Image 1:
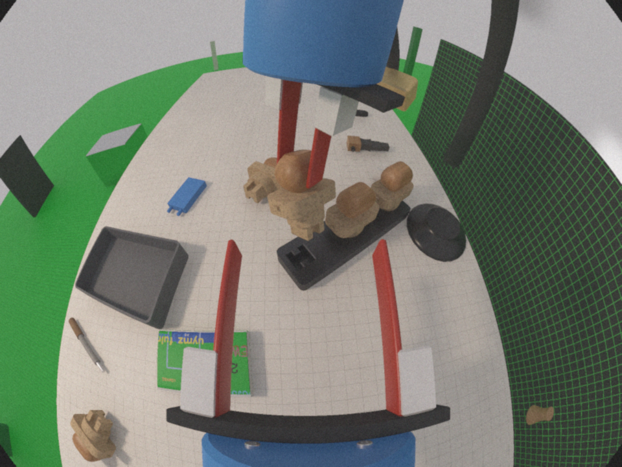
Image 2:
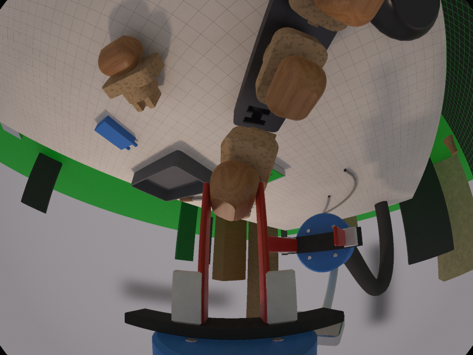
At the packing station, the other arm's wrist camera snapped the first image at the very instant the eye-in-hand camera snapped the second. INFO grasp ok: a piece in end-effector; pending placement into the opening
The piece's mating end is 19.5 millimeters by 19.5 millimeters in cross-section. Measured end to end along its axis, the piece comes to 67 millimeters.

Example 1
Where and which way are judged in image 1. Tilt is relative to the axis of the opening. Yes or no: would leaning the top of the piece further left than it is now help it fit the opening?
no

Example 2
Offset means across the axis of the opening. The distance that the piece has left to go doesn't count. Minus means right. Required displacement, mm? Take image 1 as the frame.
6.3 mm

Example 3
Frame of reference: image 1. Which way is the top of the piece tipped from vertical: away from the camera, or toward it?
away

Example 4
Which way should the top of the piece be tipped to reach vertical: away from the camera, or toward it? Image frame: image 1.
toward

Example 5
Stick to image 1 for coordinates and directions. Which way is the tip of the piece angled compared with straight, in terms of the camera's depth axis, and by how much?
Toward the camera, 24.5°

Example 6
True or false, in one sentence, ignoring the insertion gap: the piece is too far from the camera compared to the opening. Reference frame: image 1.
True, it is too far from the camera.

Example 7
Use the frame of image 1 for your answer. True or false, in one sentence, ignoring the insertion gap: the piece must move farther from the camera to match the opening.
False, it must not move farther from the camera.

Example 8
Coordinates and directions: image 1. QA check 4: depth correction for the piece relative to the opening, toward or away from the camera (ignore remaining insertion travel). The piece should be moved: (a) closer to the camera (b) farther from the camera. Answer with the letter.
a

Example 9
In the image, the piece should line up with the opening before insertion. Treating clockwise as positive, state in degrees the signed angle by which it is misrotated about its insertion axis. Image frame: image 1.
-11.1°
